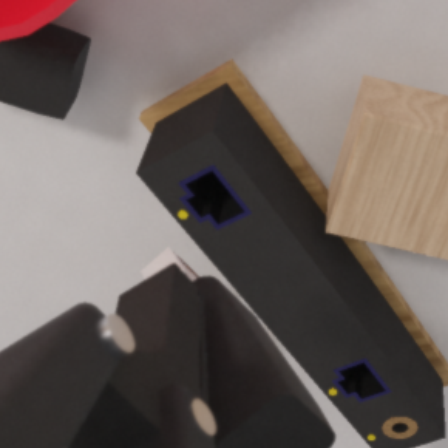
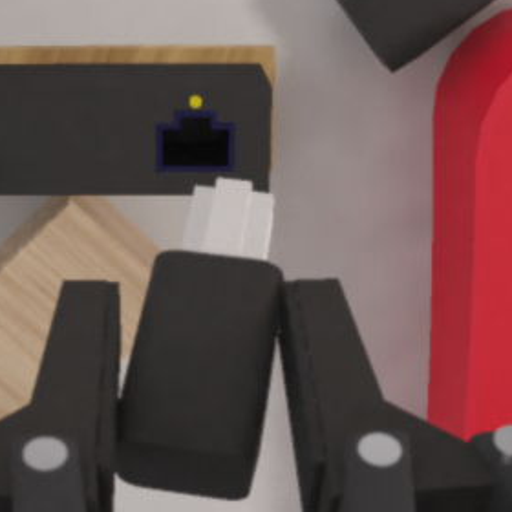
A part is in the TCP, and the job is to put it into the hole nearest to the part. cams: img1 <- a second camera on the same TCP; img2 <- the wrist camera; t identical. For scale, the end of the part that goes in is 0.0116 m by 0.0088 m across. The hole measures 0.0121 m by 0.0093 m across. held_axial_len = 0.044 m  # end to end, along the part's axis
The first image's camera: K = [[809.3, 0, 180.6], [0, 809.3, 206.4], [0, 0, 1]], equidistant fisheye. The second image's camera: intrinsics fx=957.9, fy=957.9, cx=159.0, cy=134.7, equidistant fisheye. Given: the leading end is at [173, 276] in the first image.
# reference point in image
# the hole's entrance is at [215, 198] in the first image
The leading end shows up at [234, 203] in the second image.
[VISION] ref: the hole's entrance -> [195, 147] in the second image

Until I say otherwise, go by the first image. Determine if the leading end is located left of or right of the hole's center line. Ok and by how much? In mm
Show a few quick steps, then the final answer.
Leading end at [173, 276], hole at [215, 198]
Gap along the axis ≈ 29.5 mm
Pushed straight in, it lands at [200, 182]
Its miss has a component of 18.6 px left
Scale that way ≈ 4.82 px/mm
Offset = 18.6 / 4.82 = 3.9 mm
So: left, 3.9 mm
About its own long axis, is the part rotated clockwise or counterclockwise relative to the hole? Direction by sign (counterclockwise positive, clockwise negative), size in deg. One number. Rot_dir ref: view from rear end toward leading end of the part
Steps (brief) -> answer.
Across its leading end, its midline runs from [155, 292] to [192, 260]
Matched to the hole, that would run from [155, 292] to [192, 260]
So it's rolled about 0°
So: 0
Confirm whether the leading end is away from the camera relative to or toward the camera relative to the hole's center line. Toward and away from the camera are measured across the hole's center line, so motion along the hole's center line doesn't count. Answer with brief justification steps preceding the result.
The first image: leading end at [173, 276], hole at [215, 198]
The second image: leading end at [234, 203], hole at [195, 147]
Let g be the gap along the axis, d the offset away from the first image's camera, and s the offset to the right in the first image
s ≈ -3.9 mm
In the first image it looks 15.3 mm out along the axis: 0.6 g + 0.8 d + 0.02 s = 15.3
In the second image it looks 9.0 mm out along the axis: 0.3 g - 0.78 d + 0.55 s = 9.0
Solving: g = 29.5 mm, d = -2.9 mm
So: toward
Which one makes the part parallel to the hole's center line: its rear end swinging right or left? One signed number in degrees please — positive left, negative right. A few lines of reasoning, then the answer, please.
Leading end at [173, 276]
30 mm back along its center line: [238, 381]
If it were straight, that would be at [136, 405]
The difference has a component of 91.1 px right
At about 6.62 px/mm, that's 91.1 / 6.62 = 13.8 mm
Its rear end leans asin(13.8 / 30) = 27° that way, so its leading end points left
So: 27
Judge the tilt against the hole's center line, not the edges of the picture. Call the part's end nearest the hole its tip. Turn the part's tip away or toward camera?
toward
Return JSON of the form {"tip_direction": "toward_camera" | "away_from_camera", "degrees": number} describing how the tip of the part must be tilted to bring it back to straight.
{"tip_direction": "toward_camera", "degrees": 14}
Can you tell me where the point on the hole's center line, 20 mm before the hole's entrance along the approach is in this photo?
[199, 259]
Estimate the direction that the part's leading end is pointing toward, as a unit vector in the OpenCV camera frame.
[-0.33, -0.46, 0.82]
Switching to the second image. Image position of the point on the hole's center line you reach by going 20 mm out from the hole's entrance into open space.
[199, 185]
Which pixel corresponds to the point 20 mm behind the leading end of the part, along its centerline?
[213, 312]
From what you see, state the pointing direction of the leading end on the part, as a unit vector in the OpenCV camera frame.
[0.19, -0.70, 0.69]
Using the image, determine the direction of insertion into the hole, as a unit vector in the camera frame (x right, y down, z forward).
[0.00, -0.28, 0.96]
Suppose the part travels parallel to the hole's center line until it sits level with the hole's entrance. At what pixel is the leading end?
[222, 145]
